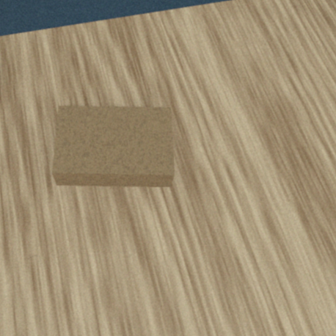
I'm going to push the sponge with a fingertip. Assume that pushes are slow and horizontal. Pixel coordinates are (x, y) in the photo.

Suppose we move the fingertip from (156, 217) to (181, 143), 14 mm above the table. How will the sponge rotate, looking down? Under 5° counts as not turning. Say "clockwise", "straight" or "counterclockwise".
counterclockwise
